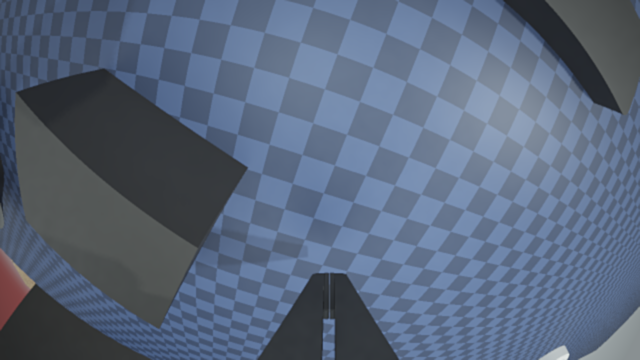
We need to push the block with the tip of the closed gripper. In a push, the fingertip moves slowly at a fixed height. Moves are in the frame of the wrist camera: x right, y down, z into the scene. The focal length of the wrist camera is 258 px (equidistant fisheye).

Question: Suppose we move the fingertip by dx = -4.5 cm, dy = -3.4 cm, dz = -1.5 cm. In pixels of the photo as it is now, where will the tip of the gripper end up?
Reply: (193, 189)

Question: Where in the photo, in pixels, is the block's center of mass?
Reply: (114, 197)

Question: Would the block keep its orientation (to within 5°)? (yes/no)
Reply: no

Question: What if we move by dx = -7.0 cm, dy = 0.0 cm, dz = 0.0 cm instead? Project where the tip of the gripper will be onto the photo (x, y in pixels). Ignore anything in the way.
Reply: (164, 265)

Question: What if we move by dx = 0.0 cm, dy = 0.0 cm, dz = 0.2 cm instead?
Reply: (329, 275)

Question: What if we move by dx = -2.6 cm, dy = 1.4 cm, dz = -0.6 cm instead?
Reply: (261, 312)
